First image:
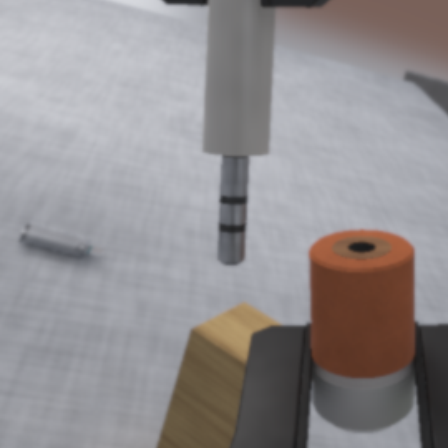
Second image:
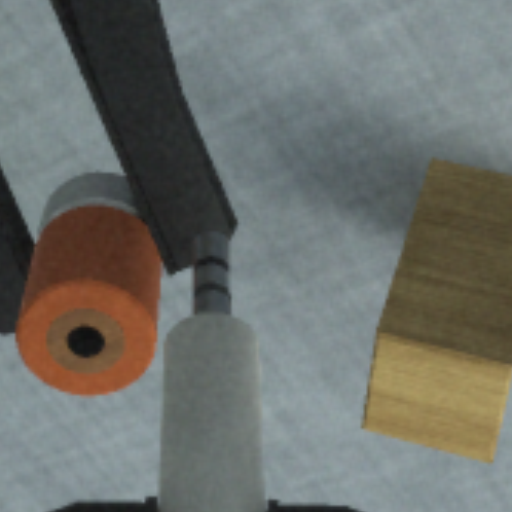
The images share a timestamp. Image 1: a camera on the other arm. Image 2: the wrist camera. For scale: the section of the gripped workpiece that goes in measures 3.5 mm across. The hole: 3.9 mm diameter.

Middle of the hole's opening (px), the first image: (361, 247)
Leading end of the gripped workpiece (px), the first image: (230, 263)
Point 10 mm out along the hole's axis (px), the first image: (360, 175)
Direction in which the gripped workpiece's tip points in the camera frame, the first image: [-0.05, 1.00, 0.04]
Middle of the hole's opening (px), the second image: (85, 341)
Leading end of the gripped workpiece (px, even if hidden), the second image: (211, 240)
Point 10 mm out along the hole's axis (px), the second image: (76, 404)
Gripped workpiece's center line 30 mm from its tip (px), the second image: (211, 496)
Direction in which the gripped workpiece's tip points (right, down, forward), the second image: [0.01, -0.57, 0.82]
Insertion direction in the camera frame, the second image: [0.02, -0.42, 0.91]
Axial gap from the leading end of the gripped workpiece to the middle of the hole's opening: 0.6 mm
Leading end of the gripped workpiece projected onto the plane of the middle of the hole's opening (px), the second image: (211, 237)
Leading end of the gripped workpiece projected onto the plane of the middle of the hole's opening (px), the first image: (231, 267)

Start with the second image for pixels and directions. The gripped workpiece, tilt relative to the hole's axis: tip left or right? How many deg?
Left, 1 degree

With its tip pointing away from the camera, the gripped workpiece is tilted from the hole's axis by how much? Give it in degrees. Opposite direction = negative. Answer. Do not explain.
-10

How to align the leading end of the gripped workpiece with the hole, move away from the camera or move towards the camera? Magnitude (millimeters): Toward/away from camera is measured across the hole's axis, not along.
Away, 13.4 mm

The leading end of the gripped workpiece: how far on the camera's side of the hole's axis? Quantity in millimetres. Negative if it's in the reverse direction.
13.4

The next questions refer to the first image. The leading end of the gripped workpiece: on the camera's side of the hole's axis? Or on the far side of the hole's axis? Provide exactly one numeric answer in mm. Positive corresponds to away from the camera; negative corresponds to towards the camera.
-4.6

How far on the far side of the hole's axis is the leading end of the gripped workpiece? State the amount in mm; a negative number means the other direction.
-4.6
